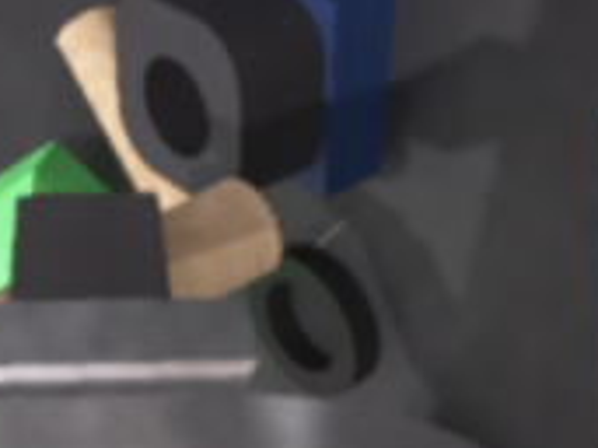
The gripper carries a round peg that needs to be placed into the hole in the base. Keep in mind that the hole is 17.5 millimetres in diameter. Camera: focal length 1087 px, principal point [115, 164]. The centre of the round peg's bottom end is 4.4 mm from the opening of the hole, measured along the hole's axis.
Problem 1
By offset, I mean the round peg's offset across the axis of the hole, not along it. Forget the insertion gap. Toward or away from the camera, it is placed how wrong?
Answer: Too much toward the camera
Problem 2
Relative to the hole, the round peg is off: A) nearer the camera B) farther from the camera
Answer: A
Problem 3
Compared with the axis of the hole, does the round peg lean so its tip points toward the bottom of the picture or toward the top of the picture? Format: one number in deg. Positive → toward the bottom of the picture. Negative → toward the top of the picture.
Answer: -1
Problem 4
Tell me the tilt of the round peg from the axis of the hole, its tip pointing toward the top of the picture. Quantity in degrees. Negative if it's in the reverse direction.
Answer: 1
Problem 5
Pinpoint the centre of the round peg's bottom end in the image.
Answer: [251, 223]
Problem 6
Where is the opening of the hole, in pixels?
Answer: [175, 108]
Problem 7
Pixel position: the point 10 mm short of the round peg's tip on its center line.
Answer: [197, 250]
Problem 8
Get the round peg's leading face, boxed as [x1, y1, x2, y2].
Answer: [222, 182, 280, 264]
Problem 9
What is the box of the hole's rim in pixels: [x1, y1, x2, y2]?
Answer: [142, 55, 209, 159]
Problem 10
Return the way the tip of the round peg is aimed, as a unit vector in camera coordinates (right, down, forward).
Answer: [0.82, -0.36, 0.44]
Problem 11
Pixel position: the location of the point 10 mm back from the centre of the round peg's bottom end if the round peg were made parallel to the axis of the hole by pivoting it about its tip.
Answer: [198, 248]
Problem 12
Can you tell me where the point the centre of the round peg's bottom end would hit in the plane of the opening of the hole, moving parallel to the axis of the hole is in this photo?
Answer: [273, 213]
